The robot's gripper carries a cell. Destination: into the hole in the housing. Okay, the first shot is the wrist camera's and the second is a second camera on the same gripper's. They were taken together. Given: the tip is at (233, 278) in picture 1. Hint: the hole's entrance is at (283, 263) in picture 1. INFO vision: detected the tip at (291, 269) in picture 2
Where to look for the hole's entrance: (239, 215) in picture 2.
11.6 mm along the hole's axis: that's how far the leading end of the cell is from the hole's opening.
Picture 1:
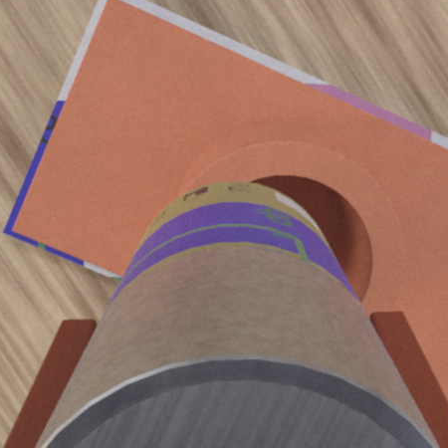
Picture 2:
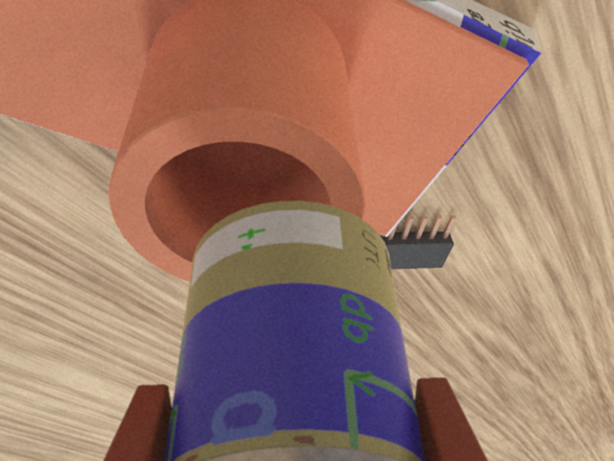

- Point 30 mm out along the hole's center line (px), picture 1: (302, 333)
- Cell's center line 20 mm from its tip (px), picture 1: (234, 329)
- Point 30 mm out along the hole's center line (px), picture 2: (228, 363)
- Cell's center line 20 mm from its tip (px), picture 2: (293, 377)
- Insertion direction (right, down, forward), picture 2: [-0.03, -0.73, 0.68]
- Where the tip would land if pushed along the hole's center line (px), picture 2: (290, 220)
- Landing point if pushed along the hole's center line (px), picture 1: (233, 256)
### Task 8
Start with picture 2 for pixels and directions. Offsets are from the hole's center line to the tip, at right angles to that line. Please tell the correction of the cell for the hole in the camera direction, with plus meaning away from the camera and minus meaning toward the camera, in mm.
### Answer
-0.9 mm
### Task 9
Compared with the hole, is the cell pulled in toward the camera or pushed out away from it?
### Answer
Pushed out
